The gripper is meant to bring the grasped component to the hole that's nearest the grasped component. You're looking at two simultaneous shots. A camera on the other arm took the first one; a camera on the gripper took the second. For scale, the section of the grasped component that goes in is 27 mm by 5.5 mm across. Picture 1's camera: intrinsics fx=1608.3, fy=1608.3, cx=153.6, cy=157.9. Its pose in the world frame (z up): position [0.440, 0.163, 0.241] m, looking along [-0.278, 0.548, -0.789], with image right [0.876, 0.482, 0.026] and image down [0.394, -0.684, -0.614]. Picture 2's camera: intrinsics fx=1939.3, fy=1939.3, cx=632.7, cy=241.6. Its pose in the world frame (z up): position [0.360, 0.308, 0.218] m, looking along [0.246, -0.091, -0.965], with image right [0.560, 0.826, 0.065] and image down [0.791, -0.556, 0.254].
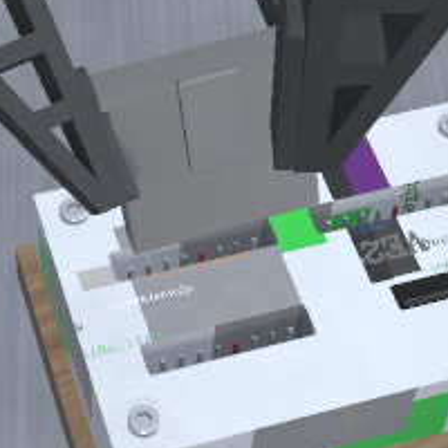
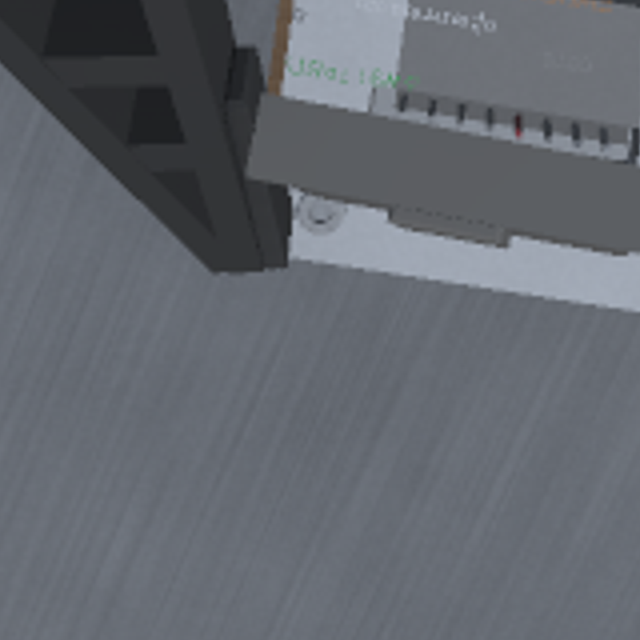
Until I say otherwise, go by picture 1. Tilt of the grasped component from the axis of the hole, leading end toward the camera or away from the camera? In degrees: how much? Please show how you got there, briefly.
Leading end at (223, 218)
20 mm back along its center line: (206, 104)
If it were straight, that would be at (232, 128)
The difference has a component of 25.4 px away from the camera
At about 5.89 px/mm, that's 25.4 / 5.89 = 4.3 mm
Its tail end leans asin(4.3 / 20) = 12° that way, so its leading end points toward the camera
Answer: toward, 12°

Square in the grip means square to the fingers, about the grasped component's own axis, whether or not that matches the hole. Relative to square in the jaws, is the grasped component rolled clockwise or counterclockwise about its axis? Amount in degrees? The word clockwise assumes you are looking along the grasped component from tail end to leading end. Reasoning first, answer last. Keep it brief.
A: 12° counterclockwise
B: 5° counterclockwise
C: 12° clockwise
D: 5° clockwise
Across its leading end, its midline runs from (130, 244) to (314, 193)
Square in the fingers, that would run from (137, 256) to (305, 181)
So it's rolled about 12° clockwise
Answer: C

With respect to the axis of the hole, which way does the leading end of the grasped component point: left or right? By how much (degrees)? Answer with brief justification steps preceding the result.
Leading end at (223, 218)
20 mm back along its center line: (206, 104)
If it were straight, that would be at (232, 128)
The difference has a component of 28.9 px left
At about 7.64 px/mm, that's 28.9 / 7.64 = 3.8 mm
Its tail end leans asin(3.8 / 20) = 11° that way, so its leading end points right
Answer: right, 11°

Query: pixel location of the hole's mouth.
(228, 339)

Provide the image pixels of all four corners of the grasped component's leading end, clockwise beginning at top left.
(125, 232), (308, 181), (321, 204), (134, 256)

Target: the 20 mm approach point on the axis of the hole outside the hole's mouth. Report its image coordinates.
(236, 267)

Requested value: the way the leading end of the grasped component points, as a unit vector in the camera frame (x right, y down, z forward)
[0.14, 0.78, 0.61]

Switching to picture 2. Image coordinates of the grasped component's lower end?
(476, 195)

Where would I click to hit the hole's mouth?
(504, 135)

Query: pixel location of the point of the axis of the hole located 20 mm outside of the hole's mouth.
(504, 179)

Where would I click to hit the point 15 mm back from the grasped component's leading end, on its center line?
(465, 184)

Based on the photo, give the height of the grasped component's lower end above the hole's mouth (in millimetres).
31.8 mm

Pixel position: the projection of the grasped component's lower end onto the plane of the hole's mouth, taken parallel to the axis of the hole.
(480, 121)

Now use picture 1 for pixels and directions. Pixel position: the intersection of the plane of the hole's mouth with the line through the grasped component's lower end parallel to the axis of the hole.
(210, 338)

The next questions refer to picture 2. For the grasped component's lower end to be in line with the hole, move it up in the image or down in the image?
down

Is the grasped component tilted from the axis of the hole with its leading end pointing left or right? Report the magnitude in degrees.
right, 2°

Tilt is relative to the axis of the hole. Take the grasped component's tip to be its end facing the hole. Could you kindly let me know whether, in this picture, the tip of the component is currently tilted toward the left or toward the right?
The tip is tilted toward the right.
